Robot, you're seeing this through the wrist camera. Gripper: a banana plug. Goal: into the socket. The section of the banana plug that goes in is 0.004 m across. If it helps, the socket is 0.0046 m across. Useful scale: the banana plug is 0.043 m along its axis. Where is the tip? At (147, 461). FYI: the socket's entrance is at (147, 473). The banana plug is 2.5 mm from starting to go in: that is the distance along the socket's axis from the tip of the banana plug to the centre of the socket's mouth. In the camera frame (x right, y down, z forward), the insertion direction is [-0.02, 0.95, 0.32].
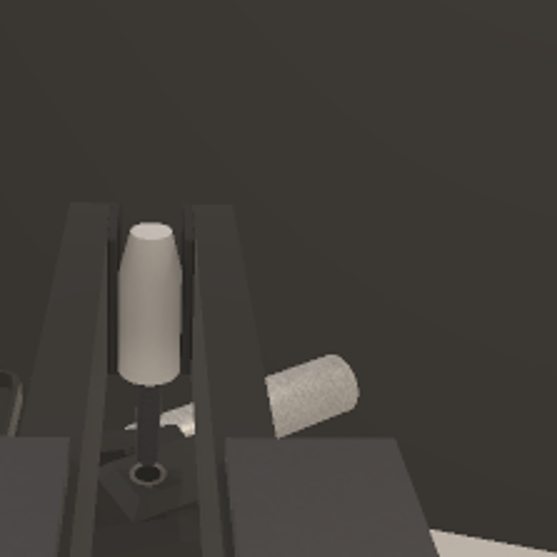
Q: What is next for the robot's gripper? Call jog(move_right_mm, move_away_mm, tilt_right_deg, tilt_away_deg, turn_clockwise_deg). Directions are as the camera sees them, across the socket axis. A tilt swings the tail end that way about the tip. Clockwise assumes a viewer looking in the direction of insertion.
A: jog(0.0, 0.0, 0, 0, 0)

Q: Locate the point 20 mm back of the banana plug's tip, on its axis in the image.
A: (149, 358)

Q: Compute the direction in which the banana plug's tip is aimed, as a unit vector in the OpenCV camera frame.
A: [-0.02, 0.95, 0.32]

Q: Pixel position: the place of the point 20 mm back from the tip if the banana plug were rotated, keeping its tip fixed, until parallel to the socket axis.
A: (149, 358)
